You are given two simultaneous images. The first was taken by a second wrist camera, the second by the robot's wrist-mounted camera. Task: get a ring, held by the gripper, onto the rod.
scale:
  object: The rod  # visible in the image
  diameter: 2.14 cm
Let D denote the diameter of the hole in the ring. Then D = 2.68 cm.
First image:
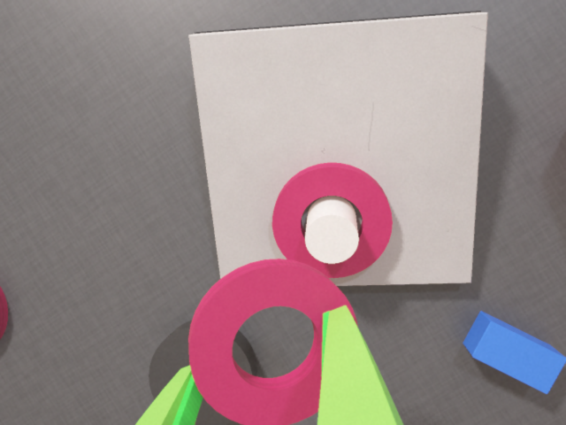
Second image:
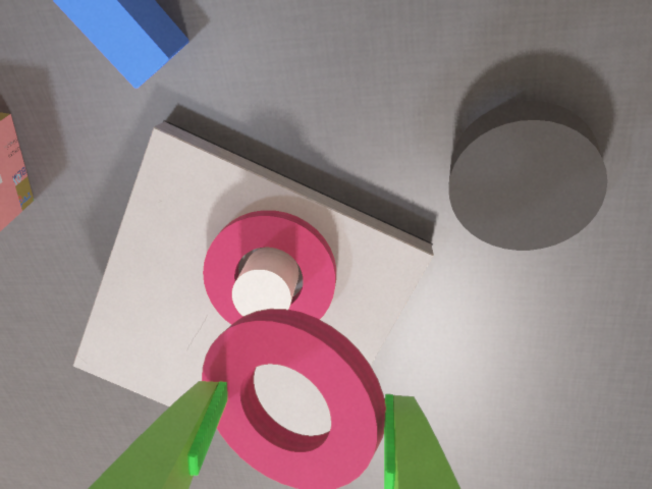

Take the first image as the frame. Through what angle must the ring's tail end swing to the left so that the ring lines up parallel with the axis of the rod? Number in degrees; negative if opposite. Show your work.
Leading end at [272, 338]
10 mm back along its center line: [278, 352]
If it were straight, that would be at [268, 358]
The difference has a component of 9.1 px to the right
At about 3.41 px/mm, that's 9.1 / 3.41 = 2.7 mm
Its tail end leans asin(2.7 / 10) = 16° that way, so its leading end points to the left
Final answer: 16

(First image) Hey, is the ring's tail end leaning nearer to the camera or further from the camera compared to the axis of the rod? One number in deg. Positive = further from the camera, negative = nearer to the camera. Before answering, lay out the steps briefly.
Leading end at [272, 338]
10 mm back along its center line: [278, 352]
If it were straight, that would be at [268, 358]
The difference has a component of 5.5 px nearer to the camera
At about 2.83 px/mm, that's 5.5 / 2.83 = 1.9 mm
Its tail end leans asin(1.9 / 10) = 11° that way, so its leading end points further from the camera
Final answer: -11

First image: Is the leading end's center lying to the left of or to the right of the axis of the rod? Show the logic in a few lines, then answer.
Leading end at [272, 338], rod at [331, 239]
Gap along the axis ≈ 56.5 mm
Pushed straight on, it lands at [286, 257]
Its miss has a component of 43.5 px to the left
Scale that way ≈ 2.46 px/mm
Offset = 43.5 / 2.46 = 17.7 mm
Final answer: Left

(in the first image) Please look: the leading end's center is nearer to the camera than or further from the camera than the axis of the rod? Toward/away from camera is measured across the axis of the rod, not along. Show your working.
The first image: leading end at [272, 338], rod at [331, 239]
The second image: leading end at [296, 393], rod at [261, 296]
Let g be the gap along the axis, d the offset away from the first image's camera, and s the offset to the right in the first image
s ≈ -17.7 mm
In the first image it looks 30.7 mm out along the axis: 0.41 g + 0.91 d + 0.09 s = 30.7
In the second image it looks 20.4 mm out along the axis: 0.47 g - 0.87 d - 0.14 s = 20.4
Solving: g = 56.6 mm, d = 10.0 mm
Final answer: Further

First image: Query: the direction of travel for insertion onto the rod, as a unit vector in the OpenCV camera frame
[0.08, -0.36, 0.93]

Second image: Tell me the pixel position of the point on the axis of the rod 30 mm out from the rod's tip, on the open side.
[243, 338]

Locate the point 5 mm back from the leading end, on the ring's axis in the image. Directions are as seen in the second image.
[288, 403]

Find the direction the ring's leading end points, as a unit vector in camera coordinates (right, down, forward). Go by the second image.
[0.41, -0.35, 0.84]

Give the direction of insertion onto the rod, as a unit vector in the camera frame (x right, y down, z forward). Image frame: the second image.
[0.09, -0.36, 0.93]

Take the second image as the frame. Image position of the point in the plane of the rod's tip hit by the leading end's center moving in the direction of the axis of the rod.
[317, 301]
